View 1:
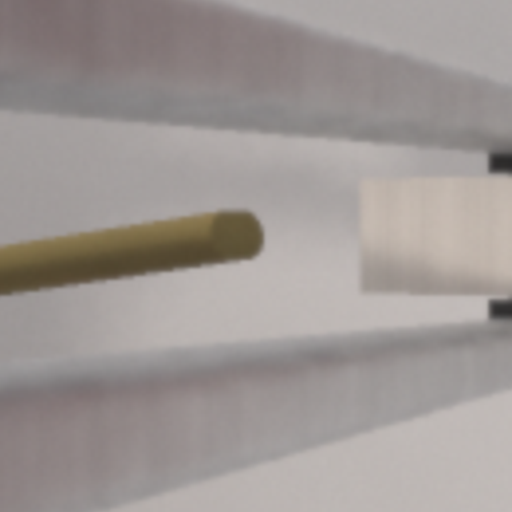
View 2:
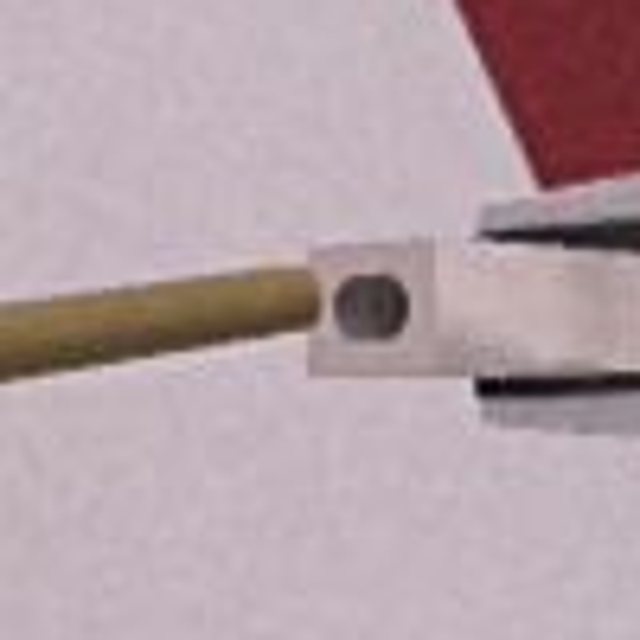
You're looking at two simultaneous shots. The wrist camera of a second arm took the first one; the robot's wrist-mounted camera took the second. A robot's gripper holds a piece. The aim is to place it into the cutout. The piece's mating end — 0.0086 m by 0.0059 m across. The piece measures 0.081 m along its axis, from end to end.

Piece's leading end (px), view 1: x=237, y=235
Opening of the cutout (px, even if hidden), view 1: x=402, y=236
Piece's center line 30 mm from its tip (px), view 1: x=36, y=265
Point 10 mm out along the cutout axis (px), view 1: x=328, y=236
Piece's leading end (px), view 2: x=286, y=298
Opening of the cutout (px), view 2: x=370, y=308
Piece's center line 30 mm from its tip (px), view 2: x=47, y=335
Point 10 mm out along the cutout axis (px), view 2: x=307, y=305
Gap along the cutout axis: 18.9 mm
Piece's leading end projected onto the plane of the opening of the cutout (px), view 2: x=409, y=304
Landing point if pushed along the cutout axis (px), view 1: x=378, y=235
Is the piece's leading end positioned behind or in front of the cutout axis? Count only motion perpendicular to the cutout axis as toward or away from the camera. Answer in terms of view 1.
In front
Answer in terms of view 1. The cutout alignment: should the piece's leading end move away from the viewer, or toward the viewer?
Away
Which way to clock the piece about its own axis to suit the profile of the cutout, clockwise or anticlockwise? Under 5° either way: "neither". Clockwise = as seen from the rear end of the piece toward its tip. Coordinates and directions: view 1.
neither
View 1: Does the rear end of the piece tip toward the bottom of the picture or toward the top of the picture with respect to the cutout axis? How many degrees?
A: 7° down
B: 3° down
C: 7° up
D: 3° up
A
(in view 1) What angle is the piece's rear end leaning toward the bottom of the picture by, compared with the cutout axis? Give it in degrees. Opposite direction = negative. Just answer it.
7
